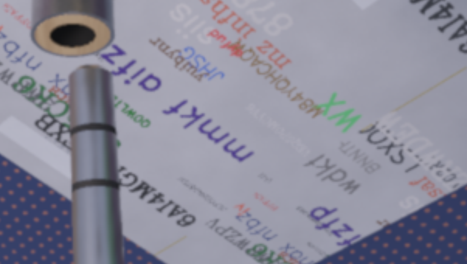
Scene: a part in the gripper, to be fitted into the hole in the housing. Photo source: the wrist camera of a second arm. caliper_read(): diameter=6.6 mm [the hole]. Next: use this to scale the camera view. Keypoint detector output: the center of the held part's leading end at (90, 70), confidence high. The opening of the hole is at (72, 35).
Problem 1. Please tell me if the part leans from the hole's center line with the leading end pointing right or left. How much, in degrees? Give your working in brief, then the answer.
Leading end at (90, 70)
20 mm back along its center line: (96, 212)
If it were straight, that would be at (93, 208)
The difference has a component of 3.6 px right
At about 7.85 px/mm, that's 3.6 / 7.85 = 0.5 mm
Its tail end leans asin(0.5 / 20) = 1° that way, so its leading end points left
Answer: 1° left
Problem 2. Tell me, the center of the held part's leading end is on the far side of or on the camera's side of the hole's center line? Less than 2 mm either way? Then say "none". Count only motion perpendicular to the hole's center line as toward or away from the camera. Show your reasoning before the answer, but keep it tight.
Leading end at (90, 70), hole at (72, 35)
Gap along the axis ≈ 4.0 mm
Pushed straight in, it lands at (89, 46)
Its miss has a component of 11.4 px away from the camera
Scale that way ≈ 3.7 px/mm
Offset = 11.4 / 3.7 = 3.1 mm
Answer: far side
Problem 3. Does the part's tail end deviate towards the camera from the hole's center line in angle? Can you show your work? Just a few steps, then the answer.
Leading end at (90, 70)
20 mm back along its center line: (96, 212)
If it were straight, that would be at (93, 208)
The difference has a component of 4.5 px away from the camera
At about 2.65 px/mm, that's 4.5 / 2.65 = 1.7 mm
Its tail end leans asin(1.7 / 20) = 5° that way, so its leading end points towards the camera
Answer: no
